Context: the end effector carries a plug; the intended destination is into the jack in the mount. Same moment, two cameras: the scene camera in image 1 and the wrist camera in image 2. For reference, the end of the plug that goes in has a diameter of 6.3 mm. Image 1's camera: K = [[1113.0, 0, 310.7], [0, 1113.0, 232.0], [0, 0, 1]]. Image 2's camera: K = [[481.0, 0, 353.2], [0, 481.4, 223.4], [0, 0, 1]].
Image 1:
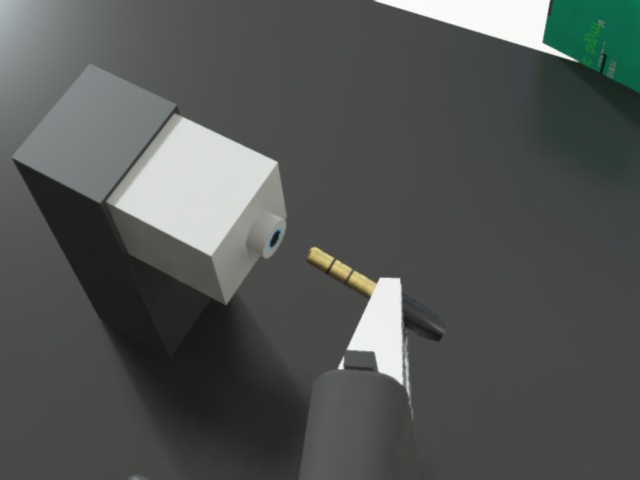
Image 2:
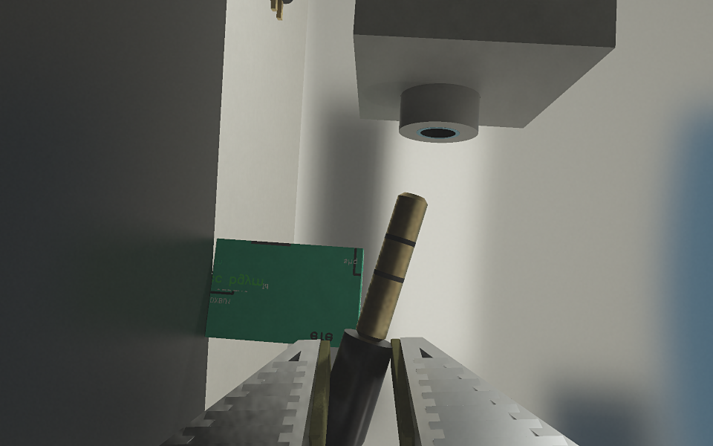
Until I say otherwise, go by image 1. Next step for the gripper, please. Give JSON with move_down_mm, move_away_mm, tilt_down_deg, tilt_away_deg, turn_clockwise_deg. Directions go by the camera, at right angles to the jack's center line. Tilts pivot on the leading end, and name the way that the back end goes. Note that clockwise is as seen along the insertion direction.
{"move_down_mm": 0.9, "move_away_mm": -4.4, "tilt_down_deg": -4, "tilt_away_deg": -13, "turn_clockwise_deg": 0}

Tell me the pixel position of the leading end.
(308, 253)

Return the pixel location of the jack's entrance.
(274, 239)

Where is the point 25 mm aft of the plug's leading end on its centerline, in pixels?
(368, 288)

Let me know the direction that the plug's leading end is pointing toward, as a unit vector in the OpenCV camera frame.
[-0.86, -0.51, 0.08]

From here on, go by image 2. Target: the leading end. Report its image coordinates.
(414, 195)

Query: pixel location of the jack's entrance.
(437, 133)

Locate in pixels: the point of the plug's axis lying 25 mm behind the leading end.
(376, 314)

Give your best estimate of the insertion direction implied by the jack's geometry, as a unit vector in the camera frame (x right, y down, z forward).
[0.07, -0.99, 0.07]

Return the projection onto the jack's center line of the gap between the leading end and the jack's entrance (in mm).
12.5

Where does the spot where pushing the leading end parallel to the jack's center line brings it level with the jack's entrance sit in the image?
(417, 135)

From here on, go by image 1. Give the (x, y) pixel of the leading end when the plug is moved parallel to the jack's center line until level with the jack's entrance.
(279, 238)

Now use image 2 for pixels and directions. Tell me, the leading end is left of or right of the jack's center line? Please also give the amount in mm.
4.0 mm left
